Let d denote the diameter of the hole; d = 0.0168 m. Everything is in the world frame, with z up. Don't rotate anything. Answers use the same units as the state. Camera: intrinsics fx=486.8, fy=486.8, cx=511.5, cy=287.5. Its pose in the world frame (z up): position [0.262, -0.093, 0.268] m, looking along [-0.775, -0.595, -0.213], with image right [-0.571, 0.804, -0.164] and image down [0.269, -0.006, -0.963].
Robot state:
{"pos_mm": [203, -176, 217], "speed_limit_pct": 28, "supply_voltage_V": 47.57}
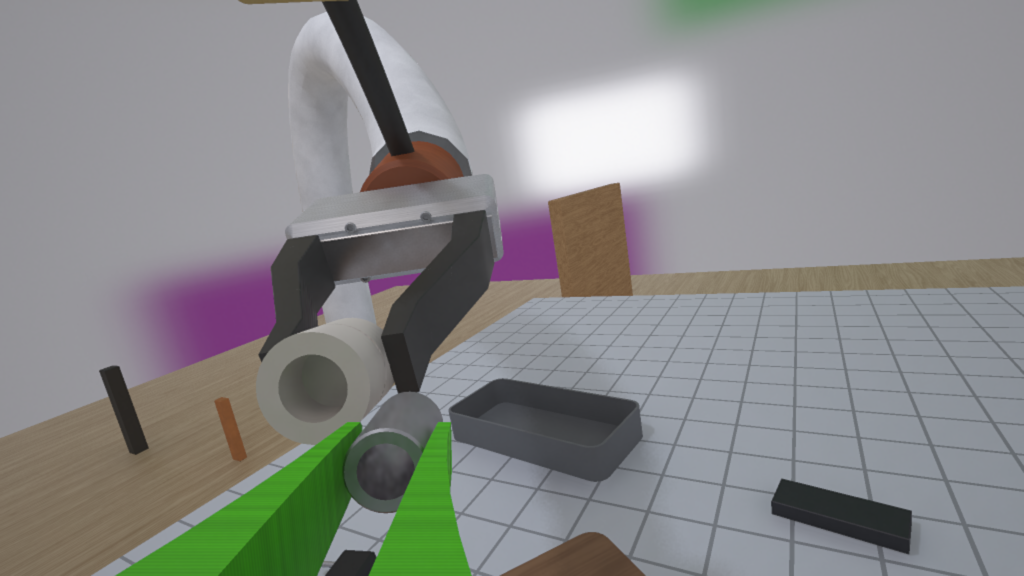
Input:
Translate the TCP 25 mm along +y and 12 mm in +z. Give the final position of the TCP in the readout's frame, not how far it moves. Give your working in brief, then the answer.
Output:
Now at [203, -176, 217]
Move by [0, 25, 12]
x: 203 + 0 = 203
y: -176 + 25 = -151
z: 217 + 12 = 229
So: [203, -151, 229]
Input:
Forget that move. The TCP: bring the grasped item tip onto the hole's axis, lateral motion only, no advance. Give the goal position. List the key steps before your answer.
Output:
Now at [203, -176, 217]
Move by [11, -18, 12]
x: 203 + 11 = 214
y: -176 - 18 = -194
z: 217 + 12 = 229
So: [214, -194, 229]
